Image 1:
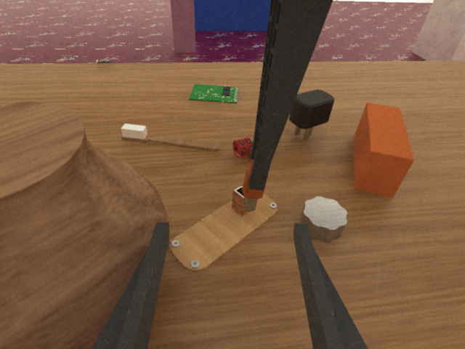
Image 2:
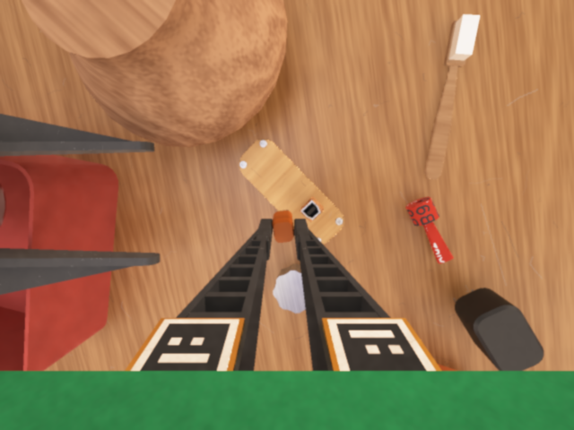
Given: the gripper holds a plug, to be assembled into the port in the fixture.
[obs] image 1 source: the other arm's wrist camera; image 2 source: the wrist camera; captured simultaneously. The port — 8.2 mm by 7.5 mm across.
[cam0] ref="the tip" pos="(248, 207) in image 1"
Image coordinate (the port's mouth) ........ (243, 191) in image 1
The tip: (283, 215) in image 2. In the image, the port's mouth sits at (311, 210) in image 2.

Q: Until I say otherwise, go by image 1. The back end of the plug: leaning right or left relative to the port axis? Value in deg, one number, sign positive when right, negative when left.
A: 5
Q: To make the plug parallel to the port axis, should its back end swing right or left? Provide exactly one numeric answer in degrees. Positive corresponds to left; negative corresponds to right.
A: 5
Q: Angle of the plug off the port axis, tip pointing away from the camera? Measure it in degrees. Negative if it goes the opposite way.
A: -8
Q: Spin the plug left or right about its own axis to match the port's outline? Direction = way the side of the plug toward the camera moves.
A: right
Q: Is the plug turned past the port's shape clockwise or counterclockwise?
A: clockwise
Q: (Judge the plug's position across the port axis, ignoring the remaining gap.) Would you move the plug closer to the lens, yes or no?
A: No
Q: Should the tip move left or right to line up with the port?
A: left
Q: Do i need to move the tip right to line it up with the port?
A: no
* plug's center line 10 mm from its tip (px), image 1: (251, 195)
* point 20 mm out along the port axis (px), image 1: (245, 169)
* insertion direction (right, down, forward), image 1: [-0.05, 0.75, 0.65]
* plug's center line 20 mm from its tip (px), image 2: (283, 224)
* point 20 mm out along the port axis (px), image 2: (310, 215)
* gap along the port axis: 2.2 mm
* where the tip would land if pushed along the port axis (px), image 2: (283, 215)
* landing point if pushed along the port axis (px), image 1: (248, 210)
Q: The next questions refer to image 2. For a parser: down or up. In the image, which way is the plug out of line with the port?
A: down
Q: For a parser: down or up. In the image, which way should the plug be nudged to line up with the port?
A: up
